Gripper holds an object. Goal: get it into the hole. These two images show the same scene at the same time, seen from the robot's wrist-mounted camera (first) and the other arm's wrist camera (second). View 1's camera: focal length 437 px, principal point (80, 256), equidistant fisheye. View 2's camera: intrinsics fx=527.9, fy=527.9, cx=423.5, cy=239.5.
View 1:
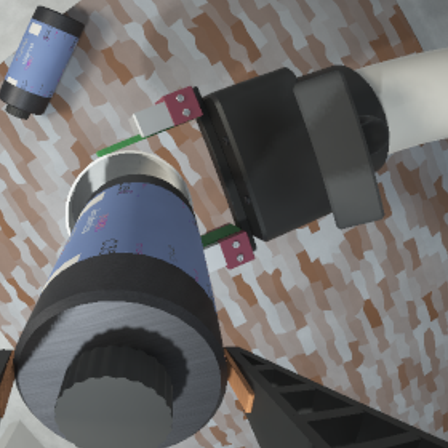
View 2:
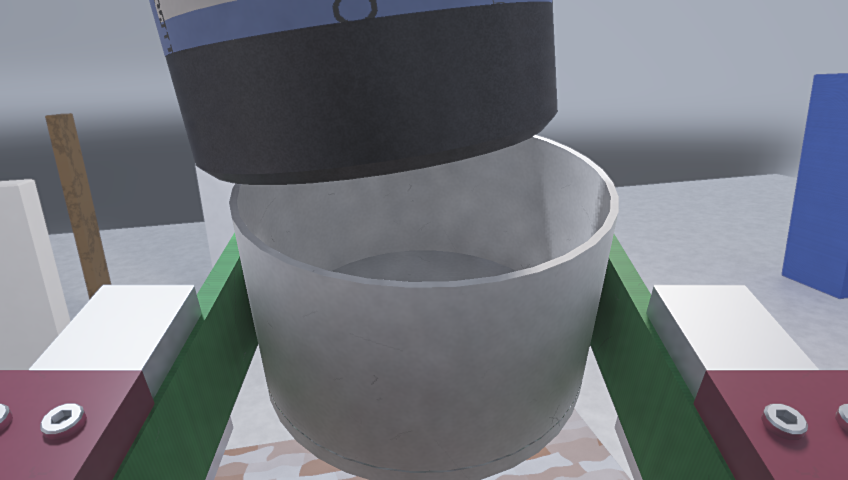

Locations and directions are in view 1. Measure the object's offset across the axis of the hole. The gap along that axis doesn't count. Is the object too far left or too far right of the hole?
right
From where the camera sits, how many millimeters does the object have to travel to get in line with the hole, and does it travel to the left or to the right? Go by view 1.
4 mm, to the left
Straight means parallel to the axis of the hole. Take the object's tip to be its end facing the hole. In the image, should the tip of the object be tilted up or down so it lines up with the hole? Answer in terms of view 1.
down
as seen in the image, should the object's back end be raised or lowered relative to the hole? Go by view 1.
it should be raised.
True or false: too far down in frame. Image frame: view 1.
True
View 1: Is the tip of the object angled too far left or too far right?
Too far right
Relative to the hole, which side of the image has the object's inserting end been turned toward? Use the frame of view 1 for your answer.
Right
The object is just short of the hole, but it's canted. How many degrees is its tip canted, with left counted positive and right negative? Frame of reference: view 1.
-7°
